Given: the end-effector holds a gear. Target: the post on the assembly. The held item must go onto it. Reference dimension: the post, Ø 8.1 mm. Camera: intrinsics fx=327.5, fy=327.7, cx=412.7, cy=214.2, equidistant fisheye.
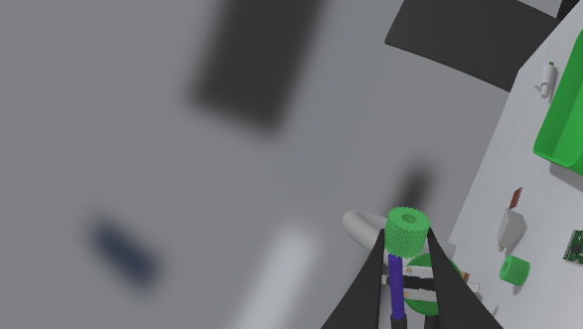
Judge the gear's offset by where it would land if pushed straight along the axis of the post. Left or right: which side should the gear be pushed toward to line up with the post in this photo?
left
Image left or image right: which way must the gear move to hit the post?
Image left
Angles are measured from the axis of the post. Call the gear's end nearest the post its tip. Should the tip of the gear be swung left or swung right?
It should be swung right.
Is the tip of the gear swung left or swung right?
It's swung left.
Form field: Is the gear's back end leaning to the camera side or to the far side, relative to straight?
The back end leans 10° to the camera side.
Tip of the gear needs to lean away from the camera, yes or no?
No
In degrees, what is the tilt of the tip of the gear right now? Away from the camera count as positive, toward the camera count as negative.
+10°
